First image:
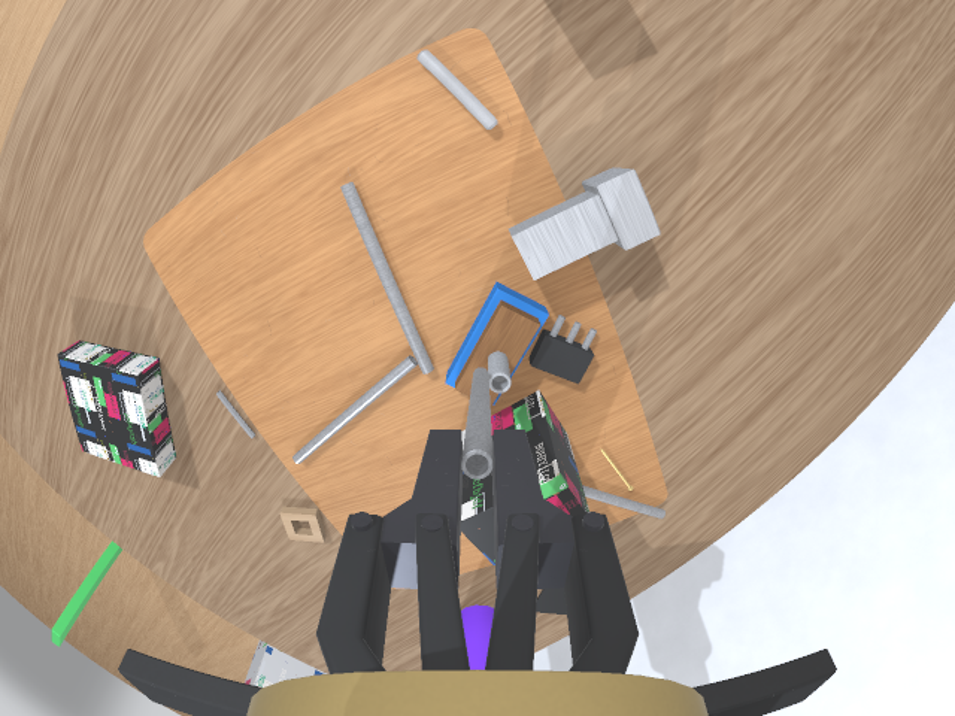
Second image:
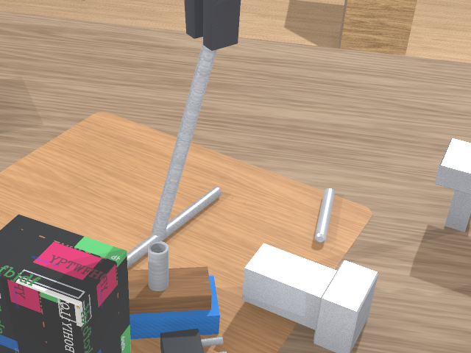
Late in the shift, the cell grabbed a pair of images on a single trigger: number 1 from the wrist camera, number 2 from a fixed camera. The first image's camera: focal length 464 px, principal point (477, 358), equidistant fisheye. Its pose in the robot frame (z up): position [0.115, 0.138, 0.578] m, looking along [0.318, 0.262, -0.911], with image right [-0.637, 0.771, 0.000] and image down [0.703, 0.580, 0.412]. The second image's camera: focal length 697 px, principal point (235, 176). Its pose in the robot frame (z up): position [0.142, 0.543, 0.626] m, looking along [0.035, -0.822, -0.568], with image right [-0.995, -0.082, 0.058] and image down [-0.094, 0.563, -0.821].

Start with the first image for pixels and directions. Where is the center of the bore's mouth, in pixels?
(499, 383)
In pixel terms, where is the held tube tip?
(480, 375)
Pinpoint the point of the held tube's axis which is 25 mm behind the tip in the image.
(480, 383)
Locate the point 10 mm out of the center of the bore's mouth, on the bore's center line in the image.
(500, 392)
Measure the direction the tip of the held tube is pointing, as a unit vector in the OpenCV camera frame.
[0.01, -0.14, 0.99]
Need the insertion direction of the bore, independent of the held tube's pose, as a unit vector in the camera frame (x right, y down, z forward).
[0.00, -0.41, 0.91]
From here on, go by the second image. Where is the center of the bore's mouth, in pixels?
(158, 247)
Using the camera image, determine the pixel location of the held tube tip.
(158, 232)
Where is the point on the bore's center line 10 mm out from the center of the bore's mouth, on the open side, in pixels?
(158, 234)
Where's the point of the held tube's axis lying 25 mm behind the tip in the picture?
(167, 197)
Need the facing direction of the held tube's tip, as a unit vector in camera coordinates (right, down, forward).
[-0.28, 0.88, 0.40]
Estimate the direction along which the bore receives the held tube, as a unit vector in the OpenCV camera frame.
[-0.06, 0.82, 0.57]
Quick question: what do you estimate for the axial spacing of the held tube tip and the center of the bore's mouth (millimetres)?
1
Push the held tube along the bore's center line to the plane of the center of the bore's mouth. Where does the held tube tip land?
(158, 234)
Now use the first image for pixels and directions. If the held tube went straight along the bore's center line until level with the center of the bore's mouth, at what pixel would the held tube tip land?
(480, 373)
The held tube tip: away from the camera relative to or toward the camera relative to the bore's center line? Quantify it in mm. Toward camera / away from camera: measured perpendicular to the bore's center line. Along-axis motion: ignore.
7 mm toward
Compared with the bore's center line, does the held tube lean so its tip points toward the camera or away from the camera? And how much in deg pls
16 degrees away
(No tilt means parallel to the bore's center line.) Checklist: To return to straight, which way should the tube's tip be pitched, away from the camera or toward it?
The tip should be pitched 16° toward the camera.
